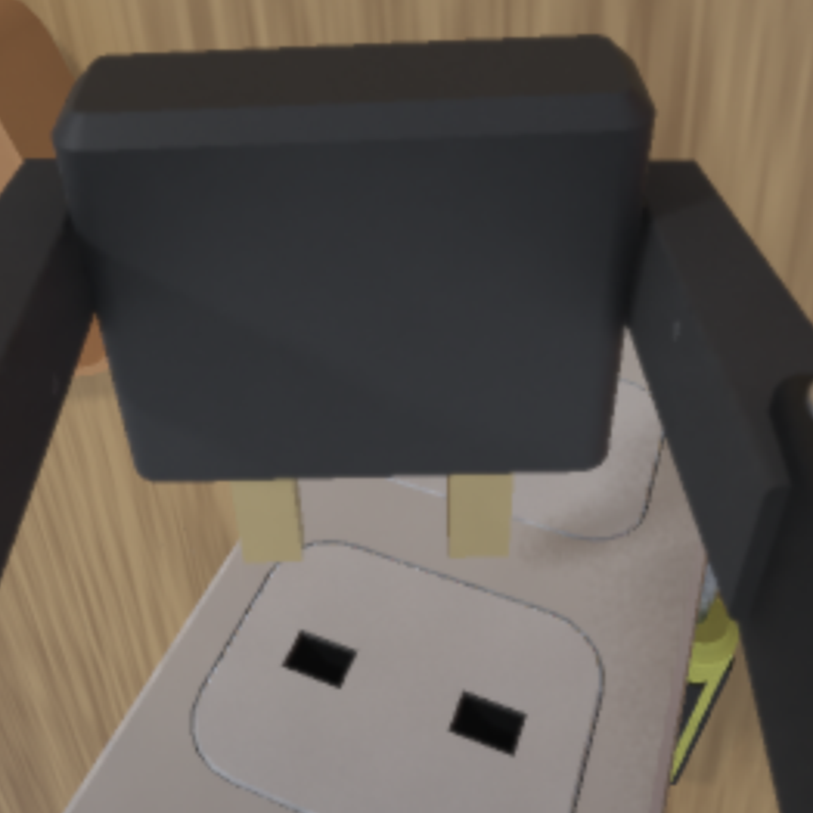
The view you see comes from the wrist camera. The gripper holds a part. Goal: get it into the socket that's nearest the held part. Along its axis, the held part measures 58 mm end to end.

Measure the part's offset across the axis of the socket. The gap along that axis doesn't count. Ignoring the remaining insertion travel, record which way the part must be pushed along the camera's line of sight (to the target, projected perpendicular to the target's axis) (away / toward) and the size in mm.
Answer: Away, 0.7 mm

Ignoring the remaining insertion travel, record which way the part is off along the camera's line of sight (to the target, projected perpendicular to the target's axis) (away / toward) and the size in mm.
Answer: Toward, 0.7 mm

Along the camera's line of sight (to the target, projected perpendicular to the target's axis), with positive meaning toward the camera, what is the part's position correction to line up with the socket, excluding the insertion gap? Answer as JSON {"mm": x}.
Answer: {"mm": -0.7}

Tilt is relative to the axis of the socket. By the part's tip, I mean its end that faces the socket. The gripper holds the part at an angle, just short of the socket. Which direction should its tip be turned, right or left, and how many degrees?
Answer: Left, 2.5 degrees

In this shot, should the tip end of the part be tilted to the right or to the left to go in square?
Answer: It should be tilted to the left.

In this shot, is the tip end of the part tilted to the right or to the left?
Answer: It's tilted to the right.

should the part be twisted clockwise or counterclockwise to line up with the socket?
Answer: clockwise

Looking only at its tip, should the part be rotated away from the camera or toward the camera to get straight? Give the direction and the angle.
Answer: Toward the camera, 3.1°

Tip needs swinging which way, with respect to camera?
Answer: Toward the camera.

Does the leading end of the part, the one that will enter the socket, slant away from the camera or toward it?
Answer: away

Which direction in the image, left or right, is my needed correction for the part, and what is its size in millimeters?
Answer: Right, 3.5 mm

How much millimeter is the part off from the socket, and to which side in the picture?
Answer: 3.5 mm to the left
